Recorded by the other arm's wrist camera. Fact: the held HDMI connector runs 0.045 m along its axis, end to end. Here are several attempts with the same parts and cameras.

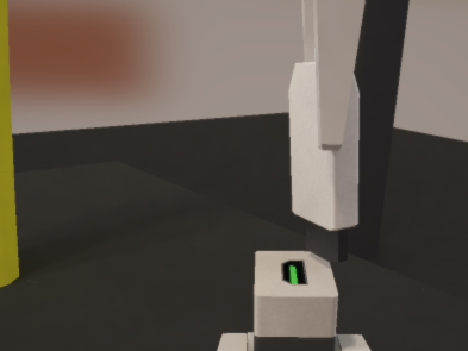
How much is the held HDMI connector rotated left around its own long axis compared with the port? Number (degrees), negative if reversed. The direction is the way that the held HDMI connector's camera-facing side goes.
-27
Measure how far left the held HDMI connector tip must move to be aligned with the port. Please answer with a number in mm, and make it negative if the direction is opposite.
7.2
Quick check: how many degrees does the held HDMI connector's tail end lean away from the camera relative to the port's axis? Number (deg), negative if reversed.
1
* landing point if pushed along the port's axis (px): [323, 261]

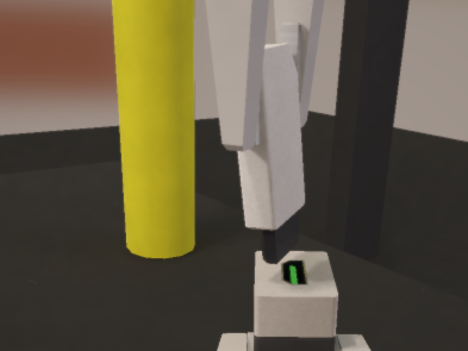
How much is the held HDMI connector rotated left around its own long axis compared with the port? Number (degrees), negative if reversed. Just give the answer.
23
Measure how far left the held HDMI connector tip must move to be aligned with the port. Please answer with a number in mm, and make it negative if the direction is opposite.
-3.4
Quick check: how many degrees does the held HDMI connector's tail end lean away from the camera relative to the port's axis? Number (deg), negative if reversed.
-1
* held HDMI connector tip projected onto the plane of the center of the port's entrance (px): [279, 274]

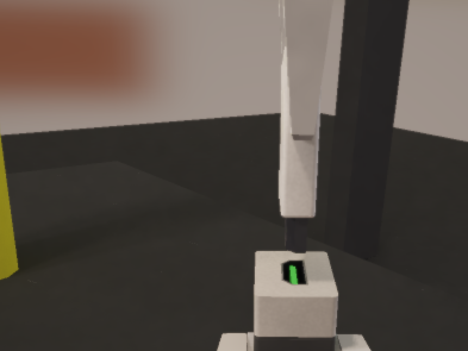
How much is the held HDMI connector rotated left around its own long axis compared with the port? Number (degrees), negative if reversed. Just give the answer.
0
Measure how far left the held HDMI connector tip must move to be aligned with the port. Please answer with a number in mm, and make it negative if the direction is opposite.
0.0
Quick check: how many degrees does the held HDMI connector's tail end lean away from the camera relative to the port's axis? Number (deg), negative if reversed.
0
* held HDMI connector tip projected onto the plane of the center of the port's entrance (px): [293, 271]

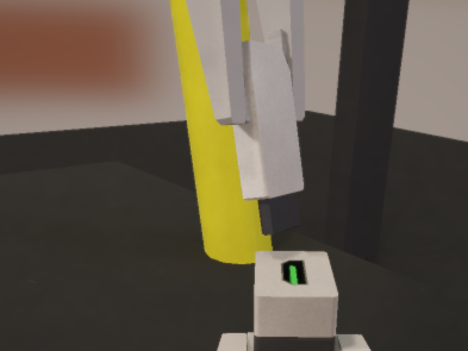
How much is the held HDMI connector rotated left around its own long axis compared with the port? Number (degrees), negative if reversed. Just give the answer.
31
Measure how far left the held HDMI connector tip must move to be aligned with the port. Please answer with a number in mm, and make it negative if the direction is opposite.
-3.8
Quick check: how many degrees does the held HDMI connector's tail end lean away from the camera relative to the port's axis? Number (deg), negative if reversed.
12
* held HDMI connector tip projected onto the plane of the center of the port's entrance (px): [279, 253]

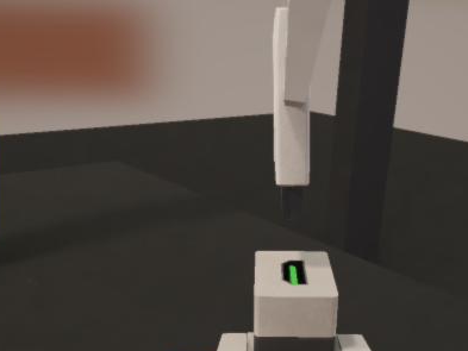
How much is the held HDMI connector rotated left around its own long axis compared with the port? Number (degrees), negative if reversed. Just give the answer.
0
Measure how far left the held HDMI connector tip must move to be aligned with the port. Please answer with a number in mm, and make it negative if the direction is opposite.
-1.1
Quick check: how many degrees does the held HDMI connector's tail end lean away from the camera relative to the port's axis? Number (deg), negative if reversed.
-2
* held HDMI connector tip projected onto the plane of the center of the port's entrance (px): [289, 260]

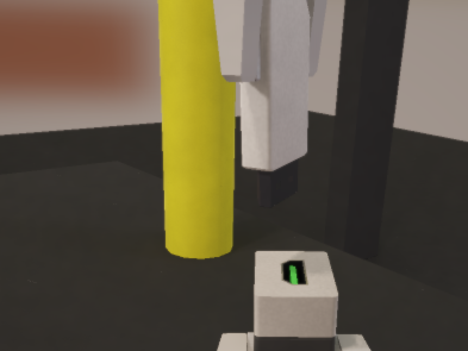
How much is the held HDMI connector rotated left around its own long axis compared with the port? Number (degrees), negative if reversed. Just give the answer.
28
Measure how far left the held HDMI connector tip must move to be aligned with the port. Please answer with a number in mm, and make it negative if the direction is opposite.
-4.6
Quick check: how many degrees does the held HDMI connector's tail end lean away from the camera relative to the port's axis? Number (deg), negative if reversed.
-2
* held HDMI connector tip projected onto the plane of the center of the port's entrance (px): [274, 265]
